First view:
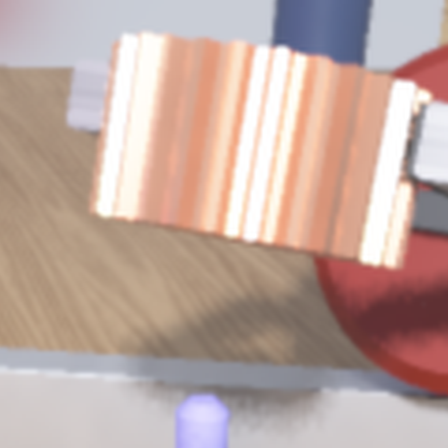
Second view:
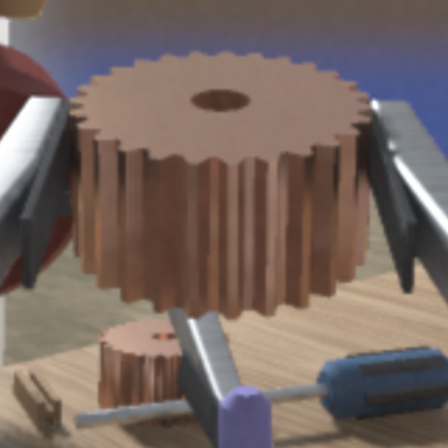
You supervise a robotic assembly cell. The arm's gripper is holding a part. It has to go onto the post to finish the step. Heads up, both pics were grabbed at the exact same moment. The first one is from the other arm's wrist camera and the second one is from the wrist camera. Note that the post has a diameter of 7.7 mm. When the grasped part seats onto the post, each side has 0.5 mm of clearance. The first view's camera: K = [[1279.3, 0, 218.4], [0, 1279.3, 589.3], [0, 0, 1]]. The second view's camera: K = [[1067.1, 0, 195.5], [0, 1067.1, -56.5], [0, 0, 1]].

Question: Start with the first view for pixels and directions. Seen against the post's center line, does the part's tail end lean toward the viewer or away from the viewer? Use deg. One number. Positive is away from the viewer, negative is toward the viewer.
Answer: 16
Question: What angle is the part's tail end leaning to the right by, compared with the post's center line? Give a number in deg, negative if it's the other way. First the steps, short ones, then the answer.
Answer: Bottom at [245, 241]
20 mm back along its center line: [271, 88]
If it were straight, that would be at [254, 86]
The difference has a component of 18.4 px to the right
At about 7.6 px/mm, that's 18.4 / 7.6 = 2.4 mm
Its tail end leans asin(2.4 / 20) = 7° that way, so its bottom points to the left
Answer: 7
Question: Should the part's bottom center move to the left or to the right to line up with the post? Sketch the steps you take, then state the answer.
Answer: Bottom at [245, 241], post at [203, 400]
Gap along the axis ≈ 23.0 mm
Pushed straight on, it lands at [236, 399]
Its miss has a component of 32.9 px to the right
Scale that way ≈ 6.85 px/mm
Offset = 32.9 / 6.85 = 4.8 mm
Answer: left
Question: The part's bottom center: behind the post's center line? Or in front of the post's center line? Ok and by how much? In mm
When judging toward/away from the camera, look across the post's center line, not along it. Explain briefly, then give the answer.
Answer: The first view: bottom at [245, 241], post at [203, 400]
The second view: bottom at [220, 237], post at [245, 390]
Let g be the gap along the axis, d the offset away from the first view's camera, and s the offset to the right in the first view
s ≈ 4.8 mm
In the first view it looks 21.8 mm out along the axis: 0.93 g + 0.37 d - 0.01 s = 21.8
In the second view it looks 20.9 mm out along the axis: 0.95 g - 0.29 d - 0.14 s = 20.9
Solving: g = 23.0 mm, d = 1.1 mm
Answer: behind, 1.1 mm
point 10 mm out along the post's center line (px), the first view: [206, 333]
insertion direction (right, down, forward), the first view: [-0.05, 0.87, 0.50]
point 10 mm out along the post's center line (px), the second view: [245, 322]
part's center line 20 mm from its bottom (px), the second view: [220, 111]
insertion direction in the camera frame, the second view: [0.00, 1.00, -0.07]
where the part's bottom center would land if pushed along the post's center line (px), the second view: [219, 397]
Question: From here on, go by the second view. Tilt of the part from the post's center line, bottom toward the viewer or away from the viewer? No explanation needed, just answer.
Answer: away
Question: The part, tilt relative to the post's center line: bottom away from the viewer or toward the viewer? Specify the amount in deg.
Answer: away, 17°
